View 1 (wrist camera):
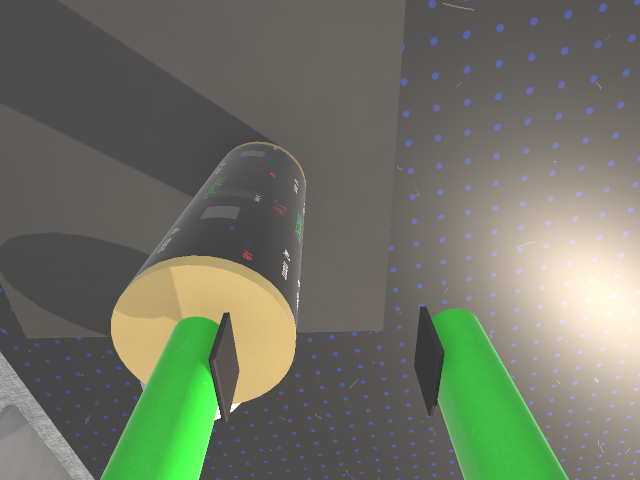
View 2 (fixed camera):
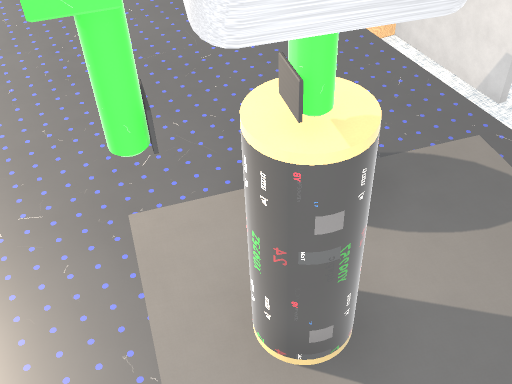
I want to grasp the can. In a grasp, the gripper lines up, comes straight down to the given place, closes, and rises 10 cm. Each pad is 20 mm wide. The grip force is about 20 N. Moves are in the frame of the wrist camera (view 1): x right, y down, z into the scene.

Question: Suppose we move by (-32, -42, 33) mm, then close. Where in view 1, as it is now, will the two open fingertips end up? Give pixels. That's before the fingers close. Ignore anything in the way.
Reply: (162, 196) and (300, 192)

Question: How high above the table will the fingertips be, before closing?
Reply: 93 mm

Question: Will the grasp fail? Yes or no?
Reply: Yes
